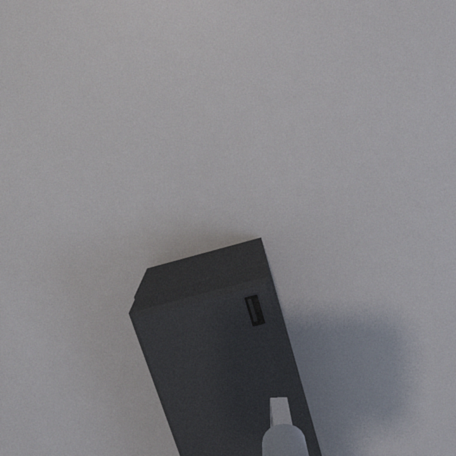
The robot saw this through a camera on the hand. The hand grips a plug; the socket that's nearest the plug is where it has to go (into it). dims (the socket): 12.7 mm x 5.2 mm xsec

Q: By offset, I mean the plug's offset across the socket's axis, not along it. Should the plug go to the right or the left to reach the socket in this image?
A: The left
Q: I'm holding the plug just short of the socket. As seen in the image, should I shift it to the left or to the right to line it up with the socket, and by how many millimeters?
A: To the left, 2.6 mm
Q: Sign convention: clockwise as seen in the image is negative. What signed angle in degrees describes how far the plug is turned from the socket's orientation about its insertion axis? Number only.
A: -14
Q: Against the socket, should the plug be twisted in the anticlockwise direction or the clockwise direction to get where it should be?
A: anticlockwise
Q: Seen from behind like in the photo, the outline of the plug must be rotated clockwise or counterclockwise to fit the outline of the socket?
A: counterclockwise
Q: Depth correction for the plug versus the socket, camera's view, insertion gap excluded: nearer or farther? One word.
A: nearer
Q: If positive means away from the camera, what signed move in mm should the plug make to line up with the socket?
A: -1.8 mm
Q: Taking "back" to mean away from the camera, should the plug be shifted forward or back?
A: forward
